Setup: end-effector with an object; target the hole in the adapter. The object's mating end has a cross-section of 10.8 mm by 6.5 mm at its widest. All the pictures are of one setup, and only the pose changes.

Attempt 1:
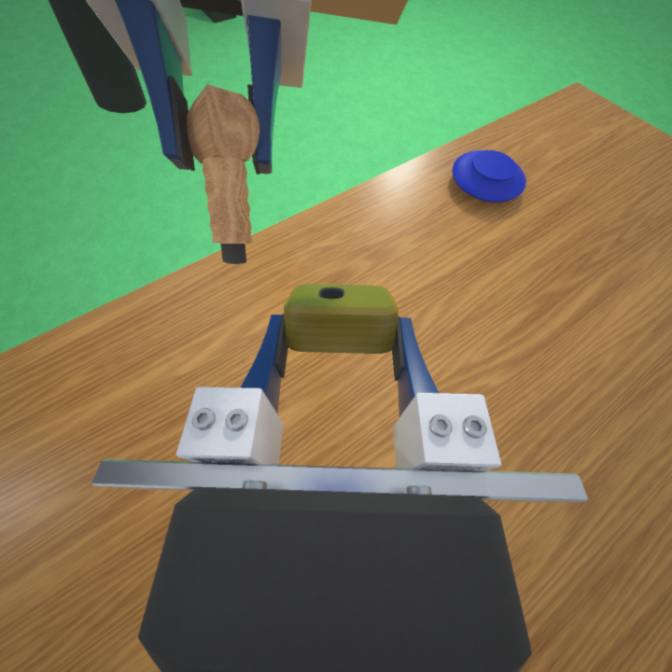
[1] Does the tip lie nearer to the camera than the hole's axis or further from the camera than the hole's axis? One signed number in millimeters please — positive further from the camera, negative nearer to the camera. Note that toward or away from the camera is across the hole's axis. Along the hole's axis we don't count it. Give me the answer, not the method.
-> +6.4
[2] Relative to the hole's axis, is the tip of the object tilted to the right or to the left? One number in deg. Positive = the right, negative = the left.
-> -1
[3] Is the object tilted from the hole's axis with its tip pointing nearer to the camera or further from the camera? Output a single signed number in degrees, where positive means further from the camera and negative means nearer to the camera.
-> -6
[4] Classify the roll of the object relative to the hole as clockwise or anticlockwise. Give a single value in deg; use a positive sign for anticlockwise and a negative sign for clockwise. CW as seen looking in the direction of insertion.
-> +39
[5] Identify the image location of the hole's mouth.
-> (331, 292)
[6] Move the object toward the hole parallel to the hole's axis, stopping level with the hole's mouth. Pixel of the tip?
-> (239, 291)

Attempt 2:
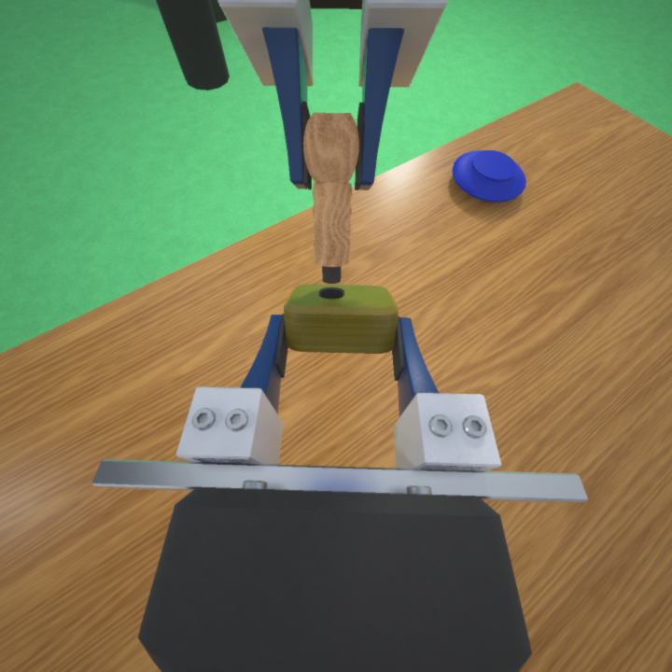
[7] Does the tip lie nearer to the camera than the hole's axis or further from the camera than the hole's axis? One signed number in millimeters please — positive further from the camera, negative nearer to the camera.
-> 0.0
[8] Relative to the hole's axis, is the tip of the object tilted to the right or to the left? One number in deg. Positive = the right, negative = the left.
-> 0
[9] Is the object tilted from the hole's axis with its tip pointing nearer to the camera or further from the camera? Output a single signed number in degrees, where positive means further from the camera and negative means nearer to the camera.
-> 0
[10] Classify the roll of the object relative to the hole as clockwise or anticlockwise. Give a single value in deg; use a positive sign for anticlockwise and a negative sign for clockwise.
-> 0
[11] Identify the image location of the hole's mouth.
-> (331, 292)
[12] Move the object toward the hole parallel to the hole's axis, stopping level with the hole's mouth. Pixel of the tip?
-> (331, 292)

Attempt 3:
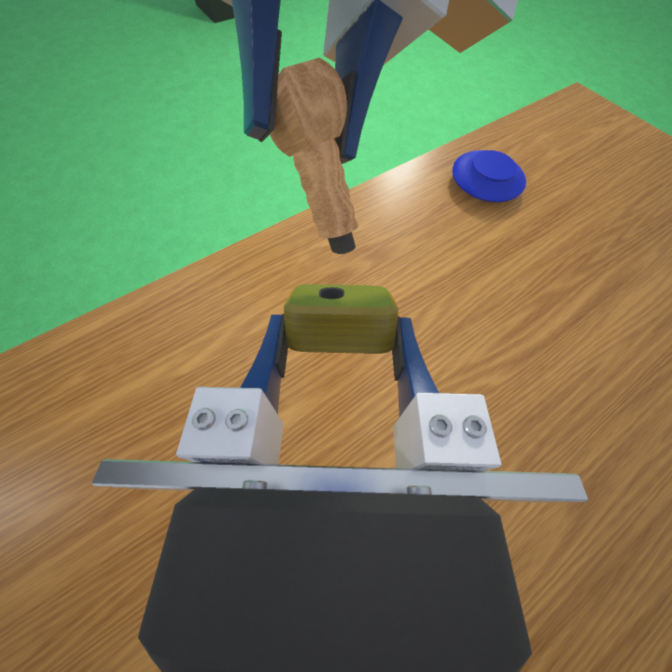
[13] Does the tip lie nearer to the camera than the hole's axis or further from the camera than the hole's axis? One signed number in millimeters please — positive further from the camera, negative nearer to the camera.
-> -0.2
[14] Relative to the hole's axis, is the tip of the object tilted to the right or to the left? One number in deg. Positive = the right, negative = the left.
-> +18
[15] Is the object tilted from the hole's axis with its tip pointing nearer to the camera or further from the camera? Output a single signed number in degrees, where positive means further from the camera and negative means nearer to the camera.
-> +7
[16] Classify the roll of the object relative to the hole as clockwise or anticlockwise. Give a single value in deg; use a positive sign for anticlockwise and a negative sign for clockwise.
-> +28
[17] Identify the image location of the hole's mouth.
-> (331, 292)
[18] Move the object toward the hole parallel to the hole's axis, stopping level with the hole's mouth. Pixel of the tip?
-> (342, 293)

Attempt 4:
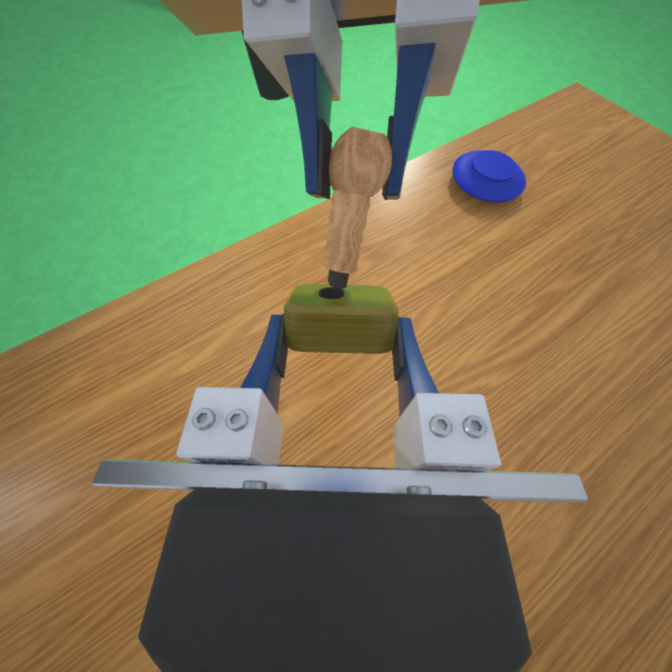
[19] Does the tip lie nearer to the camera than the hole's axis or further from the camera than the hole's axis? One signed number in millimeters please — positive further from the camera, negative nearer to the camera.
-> +2.7
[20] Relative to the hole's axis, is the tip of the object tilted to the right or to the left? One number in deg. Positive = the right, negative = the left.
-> -8
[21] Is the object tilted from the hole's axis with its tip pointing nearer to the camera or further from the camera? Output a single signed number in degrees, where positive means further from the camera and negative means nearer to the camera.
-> 0
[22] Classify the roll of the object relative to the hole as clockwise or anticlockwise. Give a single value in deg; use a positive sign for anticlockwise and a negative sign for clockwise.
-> +11
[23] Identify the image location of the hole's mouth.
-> (331, 292)
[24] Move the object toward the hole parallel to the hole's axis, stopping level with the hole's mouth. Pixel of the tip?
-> (336, 290)
